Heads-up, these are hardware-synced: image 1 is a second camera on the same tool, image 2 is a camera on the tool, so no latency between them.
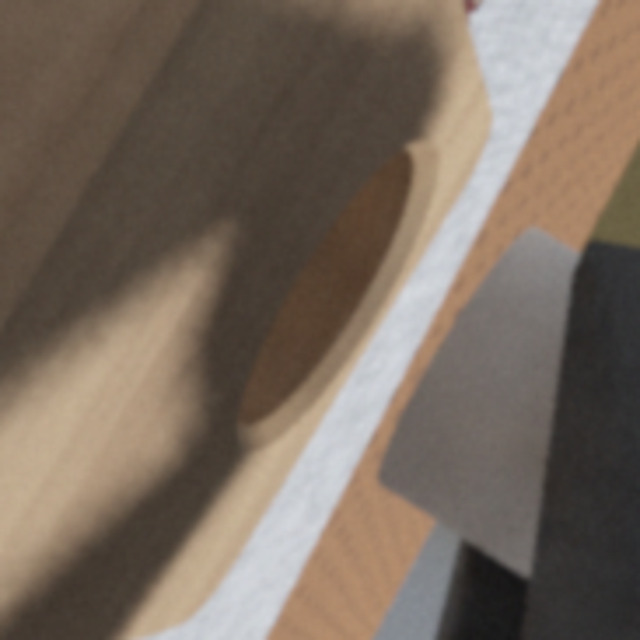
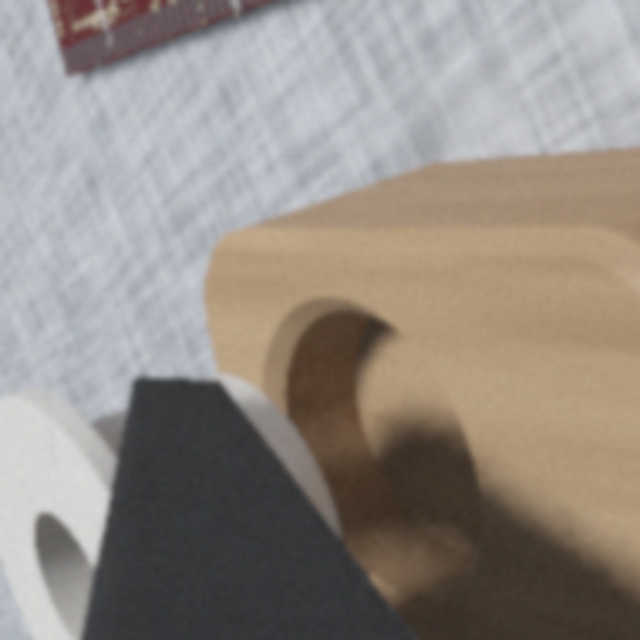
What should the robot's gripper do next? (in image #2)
Shift the held part 1.1 mm toward the camera. Then guide it straight in.
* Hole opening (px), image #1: (343, 299)
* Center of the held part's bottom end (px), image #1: (459, 358)
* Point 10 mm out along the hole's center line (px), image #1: (441, 359)
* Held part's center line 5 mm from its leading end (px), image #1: (508, 388)
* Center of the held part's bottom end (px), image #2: (255, 509)
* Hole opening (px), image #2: (361, 461)
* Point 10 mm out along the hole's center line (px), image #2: (272, 499)
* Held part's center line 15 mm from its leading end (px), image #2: (112, 571)
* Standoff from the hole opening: 11.3 mm
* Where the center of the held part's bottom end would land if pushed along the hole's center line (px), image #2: (356, 466)
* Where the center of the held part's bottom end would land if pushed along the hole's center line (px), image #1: (347, 289)
